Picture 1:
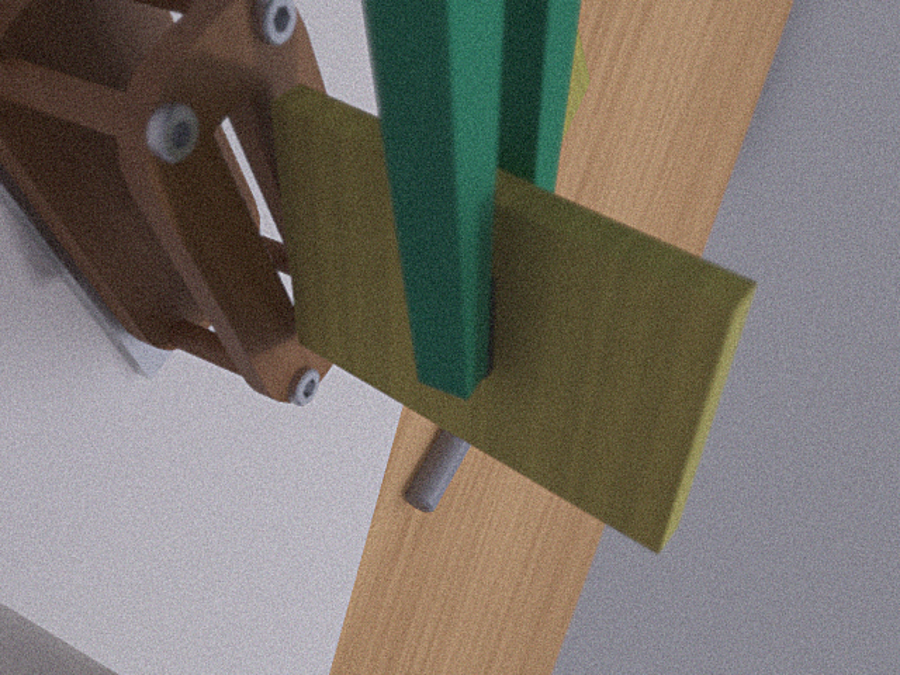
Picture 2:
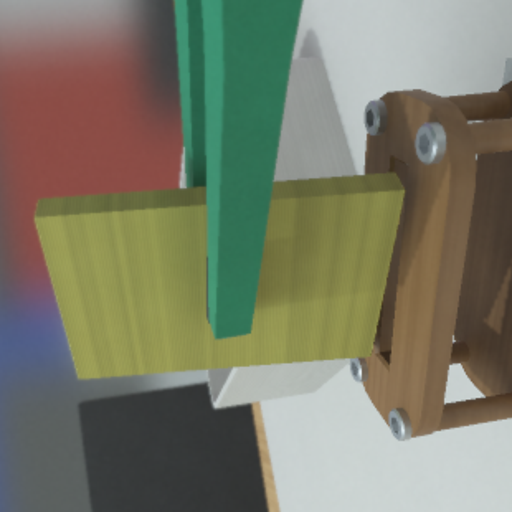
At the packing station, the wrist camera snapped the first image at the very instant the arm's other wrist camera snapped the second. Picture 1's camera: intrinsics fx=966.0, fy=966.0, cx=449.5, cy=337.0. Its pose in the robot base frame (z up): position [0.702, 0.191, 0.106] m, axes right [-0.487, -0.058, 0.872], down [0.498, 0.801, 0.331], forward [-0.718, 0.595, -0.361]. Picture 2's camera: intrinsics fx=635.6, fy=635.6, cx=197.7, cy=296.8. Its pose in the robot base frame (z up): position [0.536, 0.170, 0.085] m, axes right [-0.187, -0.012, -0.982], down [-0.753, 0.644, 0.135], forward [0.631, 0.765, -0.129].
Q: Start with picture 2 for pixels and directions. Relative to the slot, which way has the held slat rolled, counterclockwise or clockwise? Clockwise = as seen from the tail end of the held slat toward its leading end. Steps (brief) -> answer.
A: Across its leading end, its midline runs from x=368, y=347 to x=401, y=180
Matched to the slot, that would run from x=375, y=364 to x=391, y=167
So it's rolled about 16° clockwise
So: Clockwise
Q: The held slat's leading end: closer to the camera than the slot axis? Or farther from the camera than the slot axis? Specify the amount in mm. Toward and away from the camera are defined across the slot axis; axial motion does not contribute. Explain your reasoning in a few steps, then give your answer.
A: Picture 2: leading end at x=382, y=273, slot at x=389, y=269
Picture 1: leading end at x=298, y=225, slot at x=279, y=229
Let g be the gap along the axis, d the offset away from picture 2's camera, and s the offset downward in picture 2
s ≈ 0.6 mm
In picture 2 it looks 1.4 mm out along the axis: 0.91 g + 0.41 d = 1.4
In picture 1 it looks -1.4 mm across the axis (down is positive): 1.0 d + 0.05 s = -1.4
Solving: g = 2.2 mm, d = -1.4 mm
So: Closer, 1.4 mm
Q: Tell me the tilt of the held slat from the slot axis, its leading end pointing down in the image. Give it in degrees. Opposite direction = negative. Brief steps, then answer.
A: Leading end at x=382, y=273
50 mm back along its center line: x=119, y=293
If it were straight, that would be at x=119, y=310
The difference has a component of 16.5 px up in the image
At about 5.43 px/mm, that's 16.5 / 5.43 = 3.0 mm
Its tail end leans asin(3.0 / 50) = 3° that way, so its leading end points down in the image
So: 3
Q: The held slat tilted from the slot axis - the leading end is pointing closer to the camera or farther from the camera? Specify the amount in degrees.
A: Closer, 7°
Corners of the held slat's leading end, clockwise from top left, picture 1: x=269, y=100, x=299, y=82, x=321, y=323, x=297, y=342
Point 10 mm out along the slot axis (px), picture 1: x=340, y=250
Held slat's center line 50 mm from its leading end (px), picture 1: x=615, y=389
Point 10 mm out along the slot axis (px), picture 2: x=340, y=276
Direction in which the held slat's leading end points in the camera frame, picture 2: [1.00, -0.08, 0.01]
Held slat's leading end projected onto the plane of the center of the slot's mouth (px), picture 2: x=393, y=272
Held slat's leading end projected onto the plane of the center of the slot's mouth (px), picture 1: x=285, y=220
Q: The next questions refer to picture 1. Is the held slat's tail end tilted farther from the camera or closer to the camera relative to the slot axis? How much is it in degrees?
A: Closer, 4°
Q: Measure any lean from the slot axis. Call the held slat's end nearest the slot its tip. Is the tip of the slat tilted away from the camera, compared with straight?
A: Yes
